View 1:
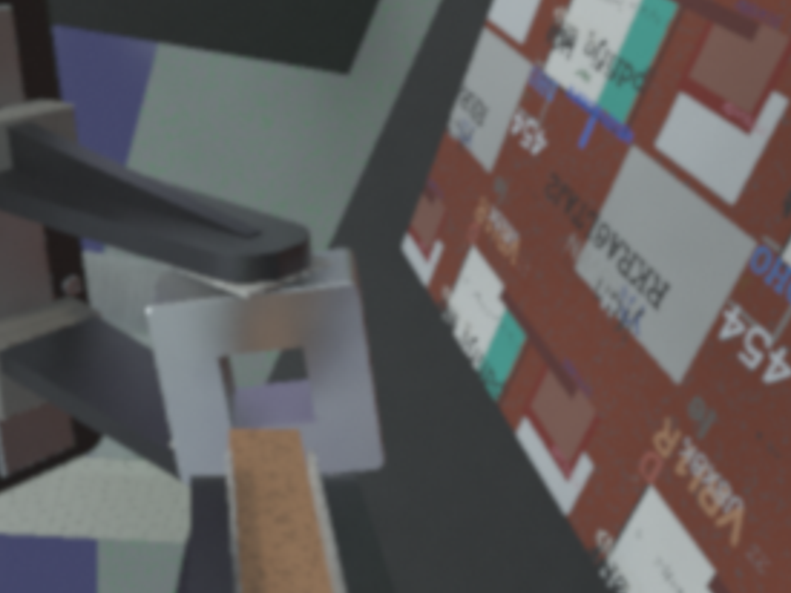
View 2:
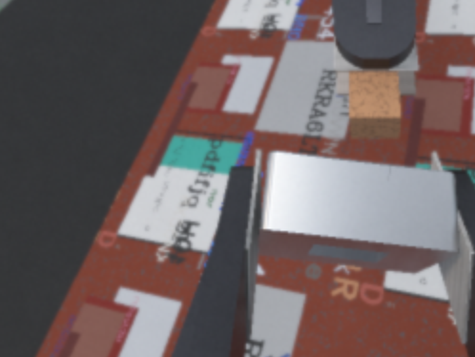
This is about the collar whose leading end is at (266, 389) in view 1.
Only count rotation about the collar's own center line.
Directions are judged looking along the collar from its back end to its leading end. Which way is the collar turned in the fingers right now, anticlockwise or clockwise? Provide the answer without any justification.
clockwise
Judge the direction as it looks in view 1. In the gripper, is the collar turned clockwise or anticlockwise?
anticlockwise
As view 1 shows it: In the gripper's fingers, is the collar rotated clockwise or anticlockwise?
anticlockwise
